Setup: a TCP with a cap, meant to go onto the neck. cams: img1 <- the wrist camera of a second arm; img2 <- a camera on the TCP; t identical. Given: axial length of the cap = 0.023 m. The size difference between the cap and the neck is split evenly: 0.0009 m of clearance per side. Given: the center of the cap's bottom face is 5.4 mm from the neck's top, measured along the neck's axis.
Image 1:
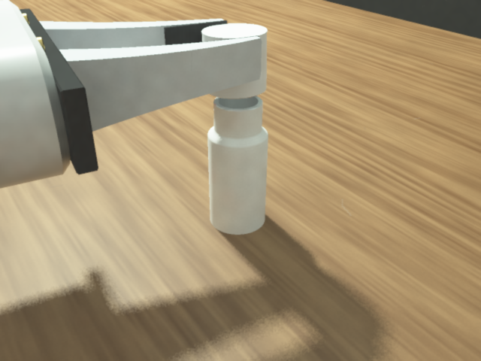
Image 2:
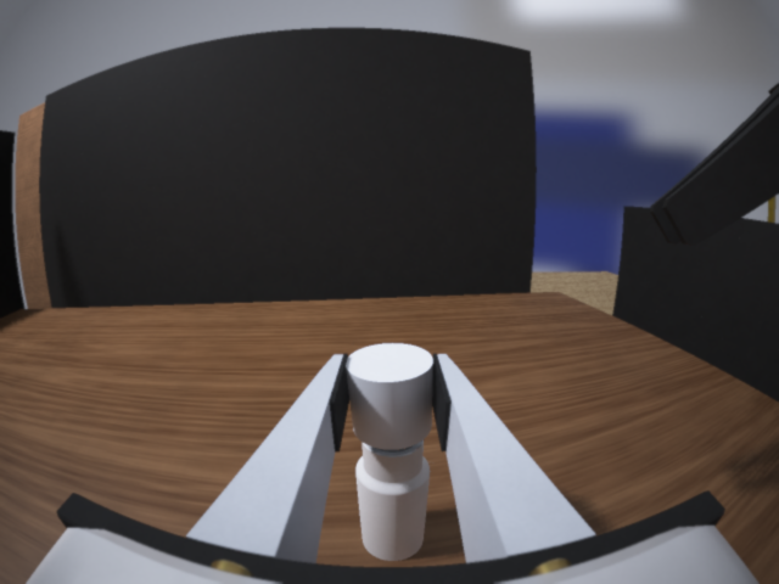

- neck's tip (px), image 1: [238, 100]
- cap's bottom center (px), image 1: [235, 88]
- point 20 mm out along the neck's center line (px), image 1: [238, 53]
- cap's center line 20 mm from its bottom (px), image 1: [234, 39]
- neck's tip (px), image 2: [392, 436]
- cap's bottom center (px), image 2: [392, 424]
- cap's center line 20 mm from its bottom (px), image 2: [389, 370]
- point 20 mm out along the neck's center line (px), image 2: [392, 384]
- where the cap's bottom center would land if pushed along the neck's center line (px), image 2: [392, 437]
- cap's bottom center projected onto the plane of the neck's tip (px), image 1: [235, 101]
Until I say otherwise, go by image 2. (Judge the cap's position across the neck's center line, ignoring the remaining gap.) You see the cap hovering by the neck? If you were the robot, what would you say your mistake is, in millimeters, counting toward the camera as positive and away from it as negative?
+1.0 mm
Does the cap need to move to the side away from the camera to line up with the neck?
Yes
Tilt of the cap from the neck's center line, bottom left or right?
right
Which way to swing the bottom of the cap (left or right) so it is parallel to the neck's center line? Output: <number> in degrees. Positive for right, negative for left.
-2.3
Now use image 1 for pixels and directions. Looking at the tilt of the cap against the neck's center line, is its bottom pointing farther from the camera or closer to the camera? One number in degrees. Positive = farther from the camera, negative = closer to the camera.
-1.8
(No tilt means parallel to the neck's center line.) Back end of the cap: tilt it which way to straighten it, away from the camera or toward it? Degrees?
Toward the camera, 1.8°
